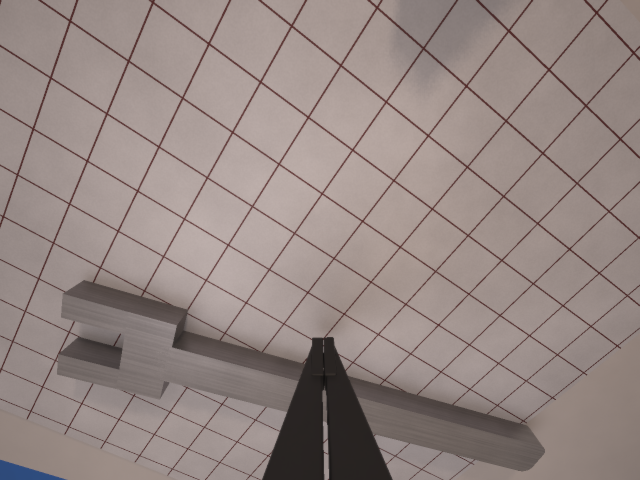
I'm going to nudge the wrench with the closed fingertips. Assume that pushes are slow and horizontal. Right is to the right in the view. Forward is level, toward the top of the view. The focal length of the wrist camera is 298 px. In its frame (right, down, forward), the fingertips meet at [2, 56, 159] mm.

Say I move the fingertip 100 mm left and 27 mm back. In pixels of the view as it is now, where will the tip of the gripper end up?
[145, 384]

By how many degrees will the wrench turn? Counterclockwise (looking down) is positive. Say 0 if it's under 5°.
14
